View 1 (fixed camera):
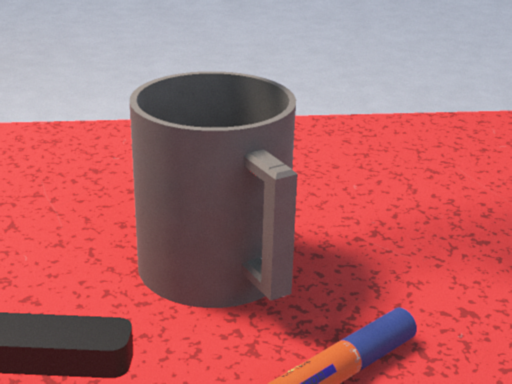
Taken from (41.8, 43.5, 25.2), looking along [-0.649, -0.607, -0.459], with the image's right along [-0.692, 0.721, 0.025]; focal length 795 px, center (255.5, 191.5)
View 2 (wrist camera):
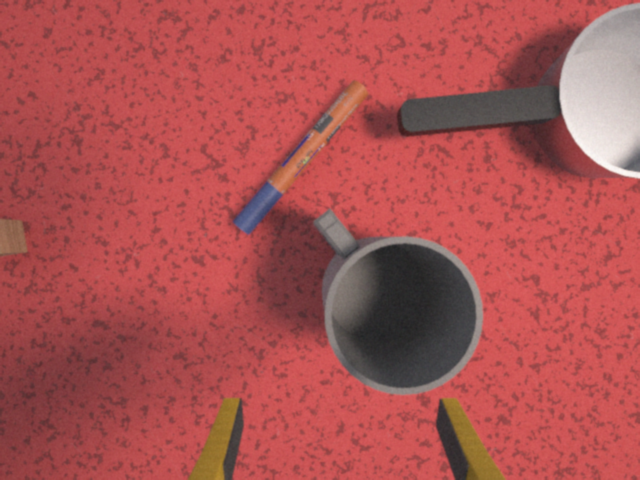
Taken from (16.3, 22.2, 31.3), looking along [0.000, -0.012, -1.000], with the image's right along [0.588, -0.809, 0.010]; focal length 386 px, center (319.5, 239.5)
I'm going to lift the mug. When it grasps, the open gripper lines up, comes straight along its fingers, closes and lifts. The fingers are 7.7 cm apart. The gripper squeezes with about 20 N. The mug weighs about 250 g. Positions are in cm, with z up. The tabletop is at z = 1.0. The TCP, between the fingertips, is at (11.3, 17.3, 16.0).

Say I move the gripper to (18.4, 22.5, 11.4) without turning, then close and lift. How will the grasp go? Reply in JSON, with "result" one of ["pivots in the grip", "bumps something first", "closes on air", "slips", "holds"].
{"result": "closes on air"}

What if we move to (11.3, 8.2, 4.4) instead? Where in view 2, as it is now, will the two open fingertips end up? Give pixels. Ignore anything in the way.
(380, 412) and (489, 412)

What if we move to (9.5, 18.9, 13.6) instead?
(202, 399) and (370, 400)

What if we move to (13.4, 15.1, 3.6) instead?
(319, 327) and (426, 328)
